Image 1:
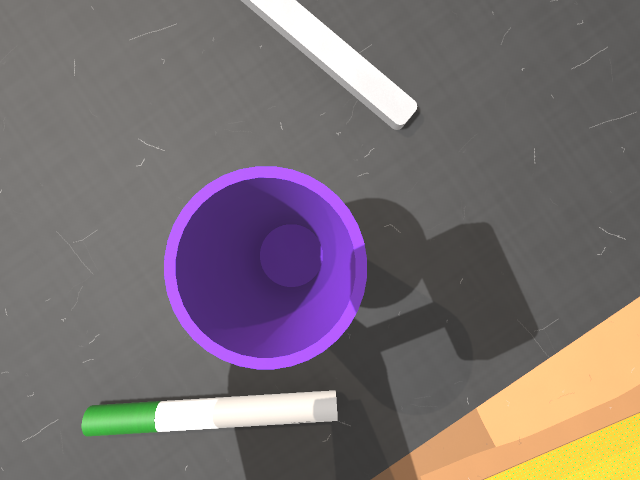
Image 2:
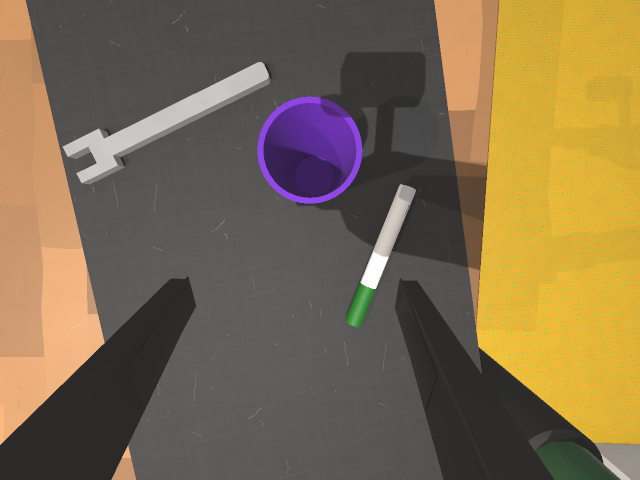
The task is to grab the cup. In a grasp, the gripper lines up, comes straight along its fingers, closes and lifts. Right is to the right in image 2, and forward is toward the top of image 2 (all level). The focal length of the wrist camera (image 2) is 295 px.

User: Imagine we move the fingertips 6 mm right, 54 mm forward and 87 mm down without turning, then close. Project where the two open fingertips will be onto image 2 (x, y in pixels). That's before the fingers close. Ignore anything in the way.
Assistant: [255, 178] and [373, 179]

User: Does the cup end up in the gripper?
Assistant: Yes

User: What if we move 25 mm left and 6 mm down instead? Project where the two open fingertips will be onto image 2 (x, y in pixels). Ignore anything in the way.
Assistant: [135, 287] and [329, 289]

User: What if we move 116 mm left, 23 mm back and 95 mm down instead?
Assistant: [88, 289] and [198, 290]
